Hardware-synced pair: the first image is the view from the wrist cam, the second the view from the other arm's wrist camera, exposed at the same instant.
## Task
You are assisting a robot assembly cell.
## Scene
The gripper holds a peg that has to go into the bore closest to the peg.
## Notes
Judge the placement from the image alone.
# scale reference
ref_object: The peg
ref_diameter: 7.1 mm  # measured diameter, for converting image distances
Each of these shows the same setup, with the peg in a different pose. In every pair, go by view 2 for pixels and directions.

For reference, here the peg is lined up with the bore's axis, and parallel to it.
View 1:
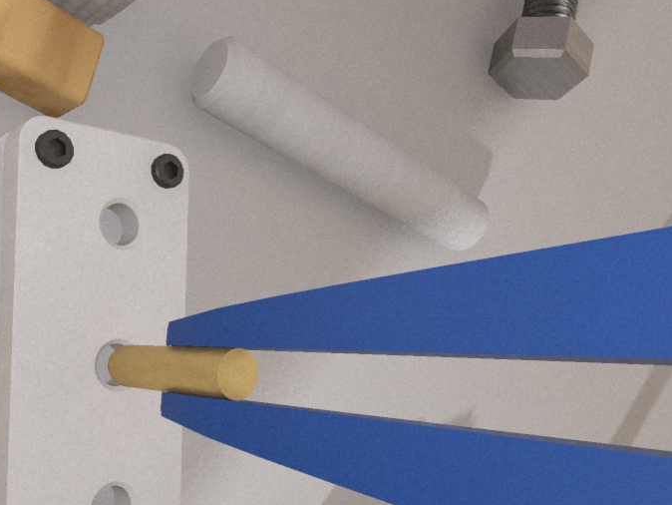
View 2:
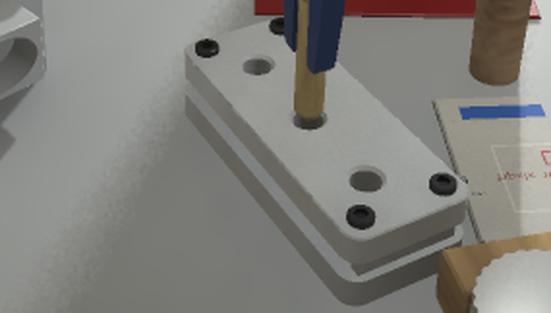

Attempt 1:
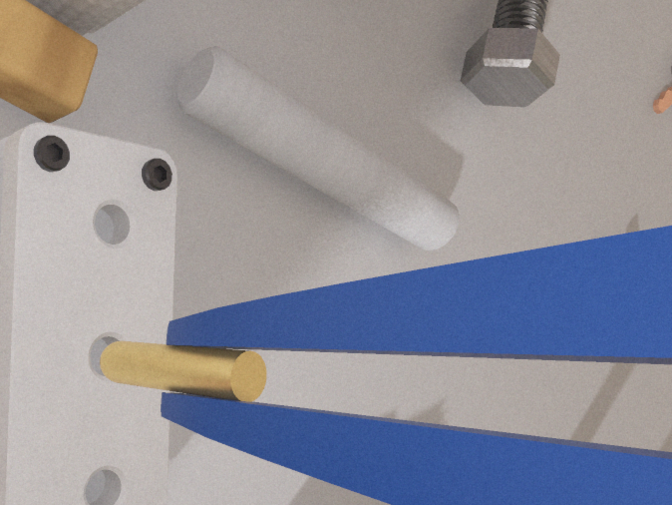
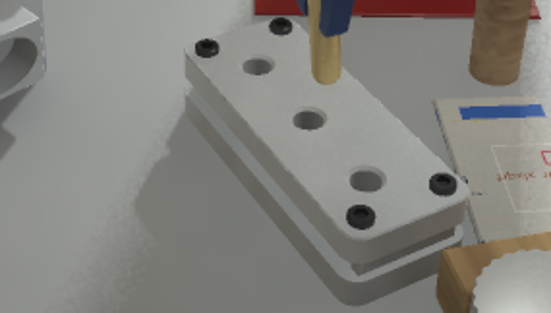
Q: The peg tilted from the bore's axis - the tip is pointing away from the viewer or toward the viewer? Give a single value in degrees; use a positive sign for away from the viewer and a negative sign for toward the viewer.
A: 2

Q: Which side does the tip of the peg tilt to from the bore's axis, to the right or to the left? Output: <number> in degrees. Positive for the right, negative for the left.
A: 5
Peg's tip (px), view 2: [326, 81]
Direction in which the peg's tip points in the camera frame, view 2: [0.04, 0.87, 0.49]

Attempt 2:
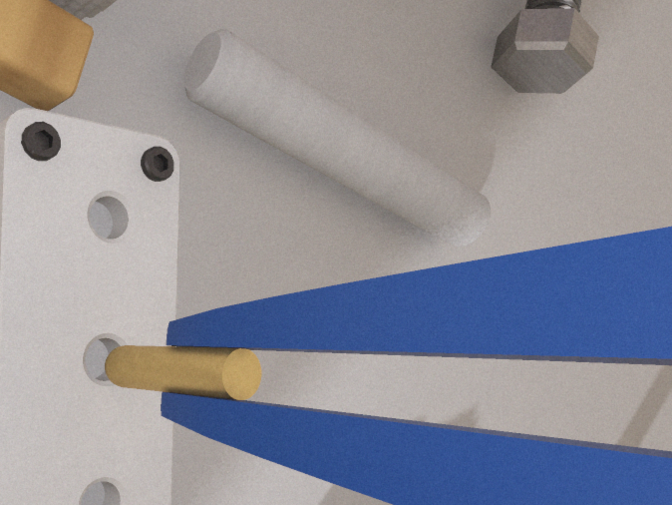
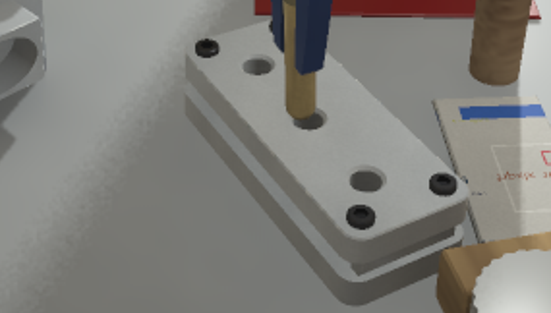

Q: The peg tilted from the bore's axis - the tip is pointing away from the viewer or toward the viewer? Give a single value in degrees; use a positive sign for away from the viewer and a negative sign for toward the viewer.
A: 2

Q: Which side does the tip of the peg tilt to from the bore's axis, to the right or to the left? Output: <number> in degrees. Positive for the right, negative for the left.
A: 3
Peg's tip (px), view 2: [300, 116]
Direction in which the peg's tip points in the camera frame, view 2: [0.00, 0.86, 0.50]

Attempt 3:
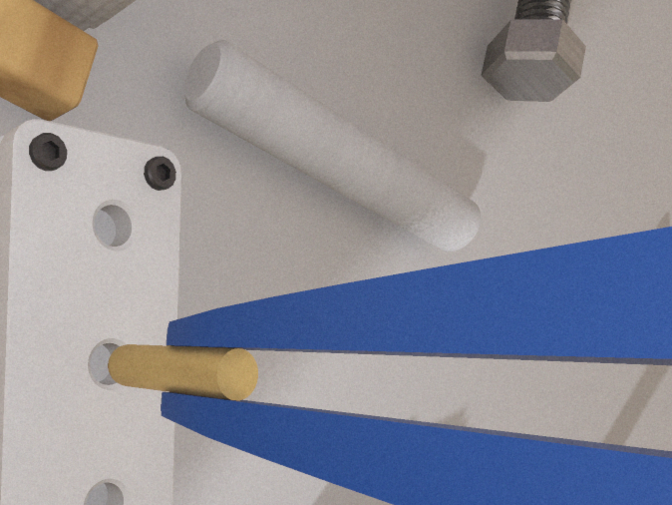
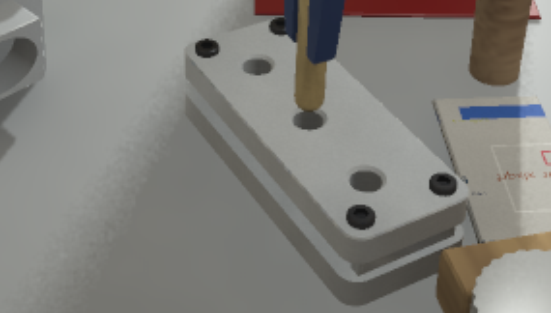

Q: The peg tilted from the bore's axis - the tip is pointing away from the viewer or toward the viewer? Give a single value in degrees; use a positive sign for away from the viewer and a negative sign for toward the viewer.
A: 0

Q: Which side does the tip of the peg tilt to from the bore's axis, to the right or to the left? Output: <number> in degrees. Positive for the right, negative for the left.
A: 0
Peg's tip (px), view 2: [308, 108]
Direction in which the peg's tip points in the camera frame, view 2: [-0.04, 0.88, 0.47]

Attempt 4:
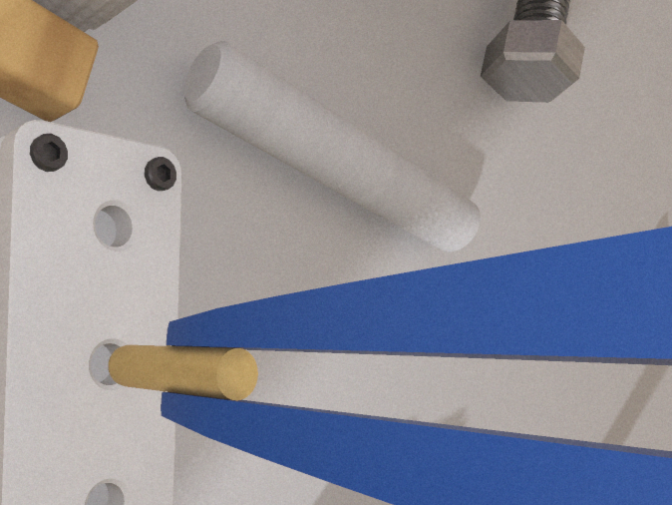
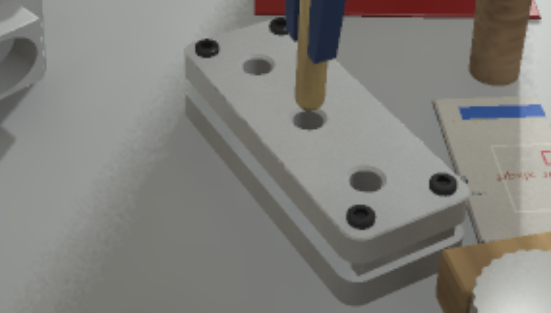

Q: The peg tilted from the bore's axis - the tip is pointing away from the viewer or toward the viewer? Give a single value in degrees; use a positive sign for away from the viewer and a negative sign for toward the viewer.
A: 0

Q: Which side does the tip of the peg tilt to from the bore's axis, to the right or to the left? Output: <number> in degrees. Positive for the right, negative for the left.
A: 0
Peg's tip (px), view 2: [309, 107]
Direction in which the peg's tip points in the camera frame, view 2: [-0.05, 0.88, 0.47]
